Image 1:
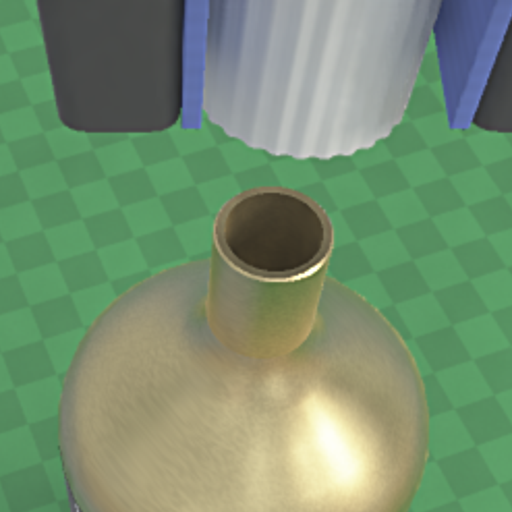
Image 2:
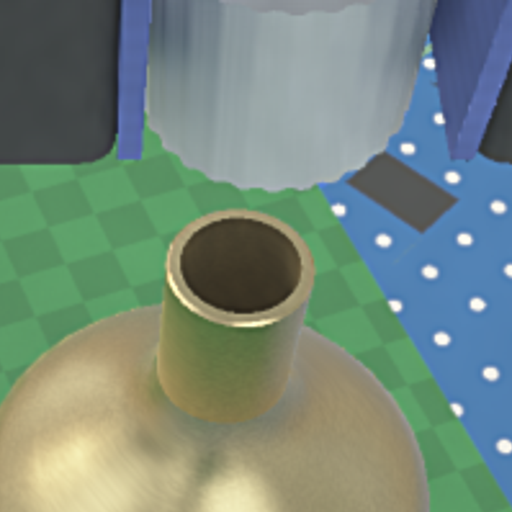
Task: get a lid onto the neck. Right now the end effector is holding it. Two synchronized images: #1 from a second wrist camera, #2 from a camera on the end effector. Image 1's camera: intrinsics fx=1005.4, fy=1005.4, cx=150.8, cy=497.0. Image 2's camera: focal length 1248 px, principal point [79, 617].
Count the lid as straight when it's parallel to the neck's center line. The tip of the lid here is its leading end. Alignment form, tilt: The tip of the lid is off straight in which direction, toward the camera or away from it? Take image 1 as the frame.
The tip is off straight by 4.7° toward the camera.
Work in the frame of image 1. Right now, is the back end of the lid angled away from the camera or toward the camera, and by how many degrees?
Away from the camera, 4.7 degrees
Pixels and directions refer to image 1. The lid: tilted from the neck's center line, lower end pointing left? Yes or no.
Yes
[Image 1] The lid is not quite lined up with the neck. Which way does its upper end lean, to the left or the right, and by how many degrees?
To the right, 2.2°
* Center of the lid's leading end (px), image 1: [298, 80]
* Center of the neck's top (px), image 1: [273, 231]
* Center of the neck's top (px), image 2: [240, 264]
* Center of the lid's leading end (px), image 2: [273, 81]
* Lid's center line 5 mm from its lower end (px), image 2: [282, 13]
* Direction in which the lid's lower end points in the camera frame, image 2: [0.05, 0.35, 0.94]
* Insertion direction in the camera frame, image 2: [0.00, 0.42, 0.91]
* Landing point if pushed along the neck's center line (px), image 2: [241, 267]
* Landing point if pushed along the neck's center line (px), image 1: [273, 229]
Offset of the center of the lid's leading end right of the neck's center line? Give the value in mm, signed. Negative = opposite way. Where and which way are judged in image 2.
+0.1
